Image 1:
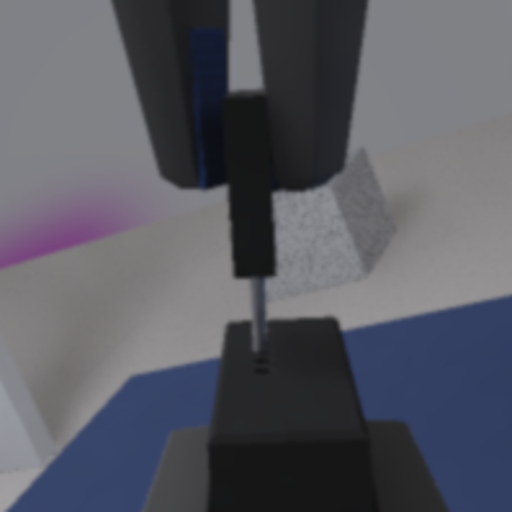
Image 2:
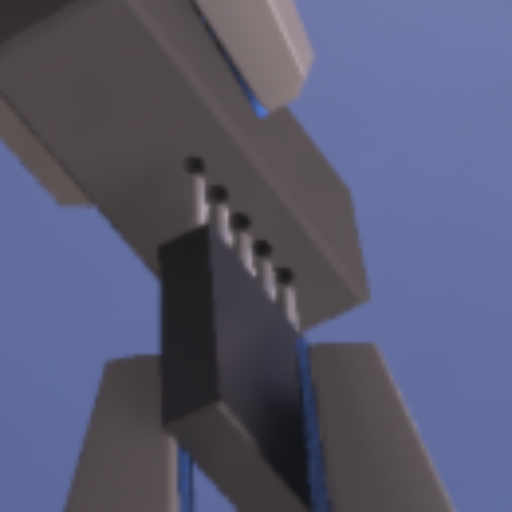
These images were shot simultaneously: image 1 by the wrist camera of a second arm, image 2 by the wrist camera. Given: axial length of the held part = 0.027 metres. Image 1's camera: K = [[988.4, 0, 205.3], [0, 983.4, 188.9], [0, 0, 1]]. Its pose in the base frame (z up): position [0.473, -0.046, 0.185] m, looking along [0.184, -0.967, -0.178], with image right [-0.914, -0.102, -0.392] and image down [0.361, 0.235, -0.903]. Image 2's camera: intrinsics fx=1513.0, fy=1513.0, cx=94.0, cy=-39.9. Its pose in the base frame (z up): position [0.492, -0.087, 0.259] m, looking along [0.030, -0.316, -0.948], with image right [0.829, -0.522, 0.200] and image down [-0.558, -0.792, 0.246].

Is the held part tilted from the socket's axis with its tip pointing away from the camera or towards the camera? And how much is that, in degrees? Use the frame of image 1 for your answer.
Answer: 0.0 deg

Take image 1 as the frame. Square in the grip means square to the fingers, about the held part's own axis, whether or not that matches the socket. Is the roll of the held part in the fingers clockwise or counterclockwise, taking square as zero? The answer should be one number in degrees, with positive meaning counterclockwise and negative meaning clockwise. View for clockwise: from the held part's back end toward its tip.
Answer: 28.2

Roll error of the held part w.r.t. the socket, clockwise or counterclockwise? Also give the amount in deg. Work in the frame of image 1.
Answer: 0.0 deg
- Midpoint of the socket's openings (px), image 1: (263, 351)
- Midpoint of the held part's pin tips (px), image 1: (260, 332)
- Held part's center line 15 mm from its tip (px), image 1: (252, 201)
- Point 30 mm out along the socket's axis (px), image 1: (247, 85)
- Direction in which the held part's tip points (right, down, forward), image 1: [0.07, 0.99, 0.13]
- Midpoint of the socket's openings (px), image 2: (238, 223)
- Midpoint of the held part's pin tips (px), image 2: (241, 239)
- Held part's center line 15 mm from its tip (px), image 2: (253, 371)
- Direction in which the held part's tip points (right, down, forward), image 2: [0.03, -0.49, 0.87]
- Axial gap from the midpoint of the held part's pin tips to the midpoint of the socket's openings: 2.2 mm
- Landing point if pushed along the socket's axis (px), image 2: (239, 222)
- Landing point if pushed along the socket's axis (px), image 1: (262, 351)

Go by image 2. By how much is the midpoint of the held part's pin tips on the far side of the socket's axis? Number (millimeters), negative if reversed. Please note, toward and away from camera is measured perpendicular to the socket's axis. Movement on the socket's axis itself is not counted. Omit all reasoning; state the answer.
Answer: -0.1

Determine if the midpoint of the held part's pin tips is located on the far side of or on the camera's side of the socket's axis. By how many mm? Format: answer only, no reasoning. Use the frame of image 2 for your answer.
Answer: 0.1 mm to the camera's side
